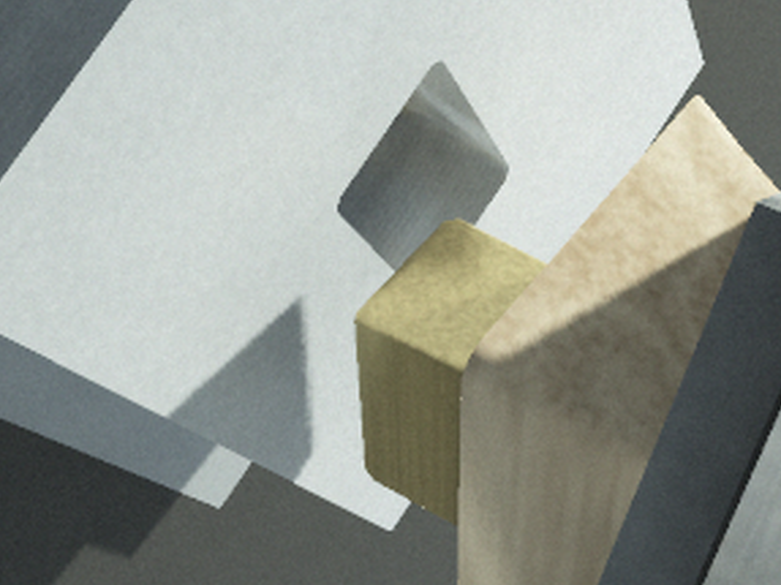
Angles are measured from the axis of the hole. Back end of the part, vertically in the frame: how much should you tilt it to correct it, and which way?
4°, down
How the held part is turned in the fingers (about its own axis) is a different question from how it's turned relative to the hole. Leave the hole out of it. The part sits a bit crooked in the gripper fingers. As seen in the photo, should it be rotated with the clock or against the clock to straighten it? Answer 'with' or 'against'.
with
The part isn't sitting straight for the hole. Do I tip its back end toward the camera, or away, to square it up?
Toward
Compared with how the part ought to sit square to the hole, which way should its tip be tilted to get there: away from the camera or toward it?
Away from the camera
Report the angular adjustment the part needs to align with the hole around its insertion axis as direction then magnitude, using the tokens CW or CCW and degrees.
CCW 28
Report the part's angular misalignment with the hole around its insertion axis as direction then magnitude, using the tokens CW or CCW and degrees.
CW 28
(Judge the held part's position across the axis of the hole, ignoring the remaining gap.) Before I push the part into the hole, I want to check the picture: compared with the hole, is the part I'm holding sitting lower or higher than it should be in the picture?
lower
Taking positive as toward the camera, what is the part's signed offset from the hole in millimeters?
+0.7 mm
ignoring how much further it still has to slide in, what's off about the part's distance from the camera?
it's too close
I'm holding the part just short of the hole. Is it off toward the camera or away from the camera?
It's off toward the camera.
